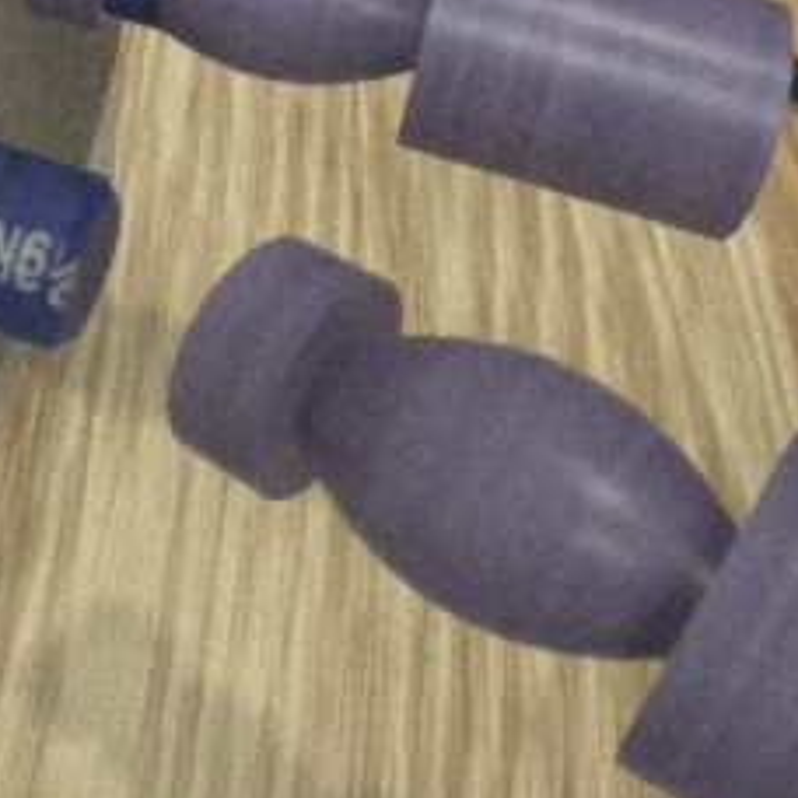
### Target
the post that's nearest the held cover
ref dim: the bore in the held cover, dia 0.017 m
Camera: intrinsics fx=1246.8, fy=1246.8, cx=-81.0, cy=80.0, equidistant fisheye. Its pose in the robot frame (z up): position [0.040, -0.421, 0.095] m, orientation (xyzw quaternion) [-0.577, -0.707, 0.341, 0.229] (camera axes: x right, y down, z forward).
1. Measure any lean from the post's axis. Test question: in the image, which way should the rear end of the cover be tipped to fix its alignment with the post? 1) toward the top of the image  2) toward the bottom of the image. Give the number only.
1
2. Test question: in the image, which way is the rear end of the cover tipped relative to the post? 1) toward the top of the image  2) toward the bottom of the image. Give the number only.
2
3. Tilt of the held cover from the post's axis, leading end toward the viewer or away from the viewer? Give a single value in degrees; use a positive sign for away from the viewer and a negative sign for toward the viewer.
23
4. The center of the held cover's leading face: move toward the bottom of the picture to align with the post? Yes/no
No
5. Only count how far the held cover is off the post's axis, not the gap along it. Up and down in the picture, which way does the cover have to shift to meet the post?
Up
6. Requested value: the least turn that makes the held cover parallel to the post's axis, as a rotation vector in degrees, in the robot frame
[-12, 3, 21]
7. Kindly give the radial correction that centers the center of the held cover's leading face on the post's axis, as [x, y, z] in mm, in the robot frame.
[-1.1, 0.3, 1.8]
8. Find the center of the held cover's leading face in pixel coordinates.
(244, 343)
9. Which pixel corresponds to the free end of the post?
(93, 269)
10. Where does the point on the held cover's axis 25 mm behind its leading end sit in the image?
(484, 476)
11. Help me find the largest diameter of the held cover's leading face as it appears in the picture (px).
238
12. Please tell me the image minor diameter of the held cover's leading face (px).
109
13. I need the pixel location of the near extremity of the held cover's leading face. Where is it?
(191, 317)
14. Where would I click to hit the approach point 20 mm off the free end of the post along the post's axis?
(305, 338)
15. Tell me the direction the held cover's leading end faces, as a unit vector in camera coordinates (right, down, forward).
[-0.62, -0.31, 0.72]
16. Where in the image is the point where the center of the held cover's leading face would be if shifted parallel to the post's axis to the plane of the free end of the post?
(87, 290)
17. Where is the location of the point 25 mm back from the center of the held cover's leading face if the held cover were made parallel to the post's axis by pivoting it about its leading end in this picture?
(513, 428)
